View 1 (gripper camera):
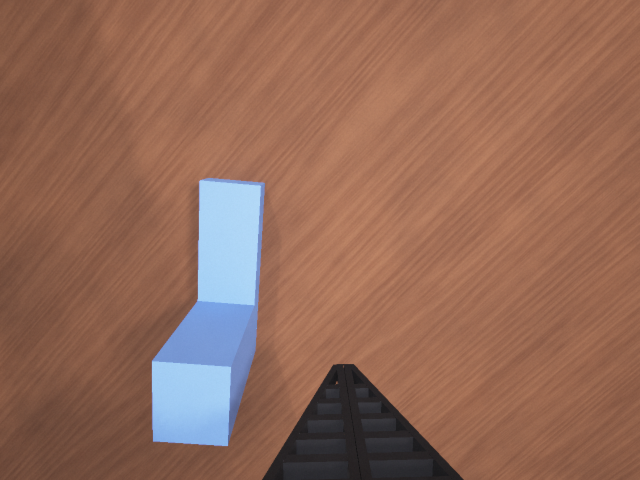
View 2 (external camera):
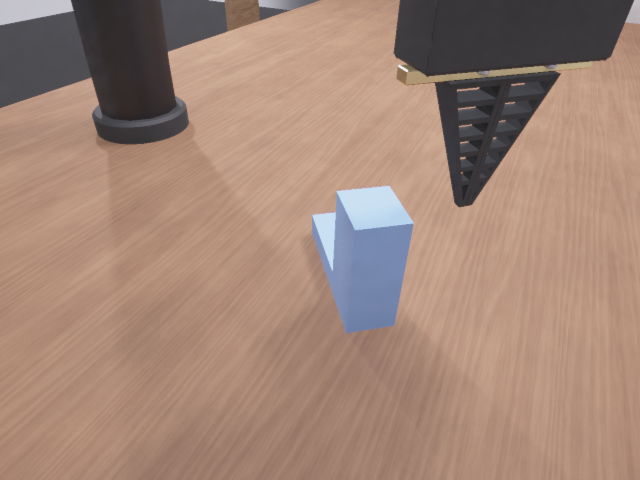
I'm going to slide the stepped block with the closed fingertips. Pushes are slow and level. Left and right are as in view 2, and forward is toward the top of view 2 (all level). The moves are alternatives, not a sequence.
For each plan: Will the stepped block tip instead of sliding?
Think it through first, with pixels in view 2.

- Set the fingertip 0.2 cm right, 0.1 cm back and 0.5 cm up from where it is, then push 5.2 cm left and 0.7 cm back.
Center of mass: (359, 257)
Path: (468, 196) to (373, 202)
The push is 6.3 cm up, and the edge of the base is 1.4 cm past the center of mass.
Tipping takes table friction over about 0.2, and most tables have more.
Answer: Yes.

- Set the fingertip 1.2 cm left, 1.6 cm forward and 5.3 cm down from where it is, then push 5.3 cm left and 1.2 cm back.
Center of mass: (359, 257)
Path: (419, 258) to (338, 269)
The push is 0.4 cm up, and the edge of the base is 1.6 cm past the center of mass.
Tipping takes table friction over about 4.0, and most tables have less.
Answer: No.
